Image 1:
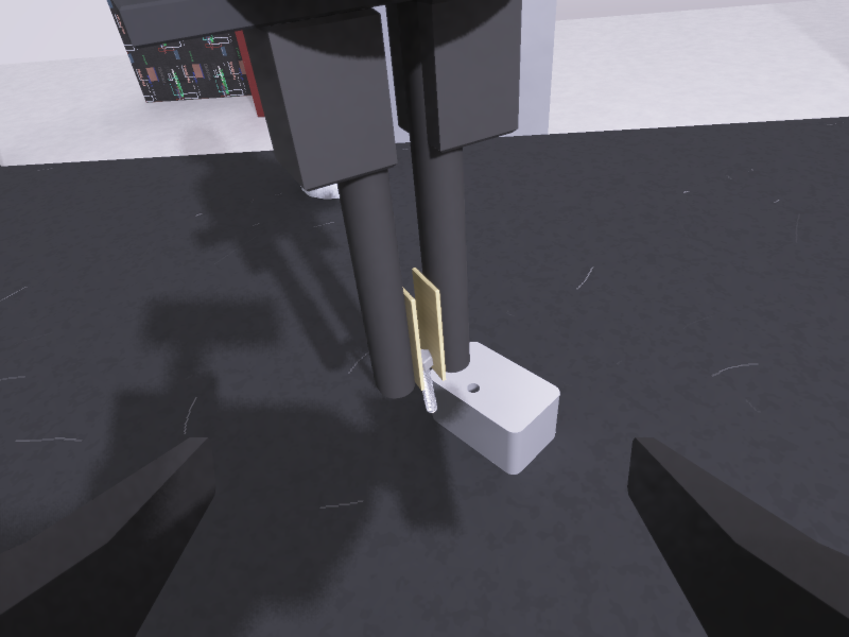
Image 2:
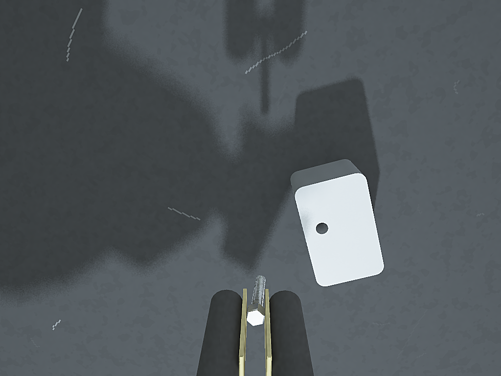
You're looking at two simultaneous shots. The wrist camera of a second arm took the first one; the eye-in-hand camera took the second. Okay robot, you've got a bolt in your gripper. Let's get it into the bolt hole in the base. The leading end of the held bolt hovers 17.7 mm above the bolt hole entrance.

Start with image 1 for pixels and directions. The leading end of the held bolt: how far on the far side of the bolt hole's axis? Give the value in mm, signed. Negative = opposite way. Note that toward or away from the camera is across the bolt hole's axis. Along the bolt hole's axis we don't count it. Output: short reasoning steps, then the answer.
Image 1: tip at (431, 408), bolt hole at (473, 388)
Image 2: tip at (260, 279), bolt hole at (322, 228)
Let g be the gap along the axis, d the offset away from image 1's camera, and s the offset to the right in image 1
s ≈ -16.0 mm
In image 1 it looks -6.9 mm out along the axis: 0.69 g + 0.72 d + 0.04 s = -6.9
In image 2 it looks 10.7 mm out along the axis: 0.41 g - 0.58 d + 0.71 s = 10.7
Solving: g = 17.6 mm, d = -25.6 mm
Answer: -25.6
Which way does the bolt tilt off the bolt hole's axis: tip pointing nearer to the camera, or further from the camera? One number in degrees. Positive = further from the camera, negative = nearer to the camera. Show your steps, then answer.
If it were straight, the bolt would be seen about 42° from end-on
It's seen about 40° from end-on
Its rear end leans 42 - 40 = 2° nearer to the camera, so its tip points further from the camera
Answer: 2
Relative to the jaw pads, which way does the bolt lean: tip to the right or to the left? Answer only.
Right
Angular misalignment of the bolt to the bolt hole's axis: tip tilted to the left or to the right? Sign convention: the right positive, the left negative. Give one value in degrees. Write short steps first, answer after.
Tip at (431, 408)
20 mm back along its center line: (423, 369)
If it were straight, that would be at (427, 367)
The difference has a component of 4.0 px to the left
At about 3.07 px/mm, that's 4.0 / 3.07 = 1.3 mm
Its rear end leans asin(1.3 / 20) = 4° that way, so its tip points to the right
Answer: 4
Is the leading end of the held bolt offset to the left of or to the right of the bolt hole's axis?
Left
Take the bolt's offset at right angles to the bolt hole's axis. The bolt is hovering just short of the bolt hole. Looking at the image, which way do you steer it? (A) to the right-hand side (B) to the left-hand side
A
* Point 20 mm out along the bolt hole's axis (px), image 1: (472, 351)
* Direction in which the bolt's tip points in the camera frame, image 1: [0.15, 0.75, 0.64]
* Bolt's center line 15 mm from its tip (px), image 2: (257, 299)
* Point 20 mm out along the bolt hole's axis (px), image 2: (329, 248)
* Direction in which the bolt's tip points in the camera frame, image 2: [0.09, -0.30, 0.95]
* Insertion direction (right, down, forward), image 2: [0.02, -0.30, 0.96]
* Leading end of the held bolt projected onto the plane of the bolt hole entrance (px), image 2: (260, 259)
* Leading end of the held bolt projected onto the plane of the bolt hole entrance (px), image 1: (435, 441)
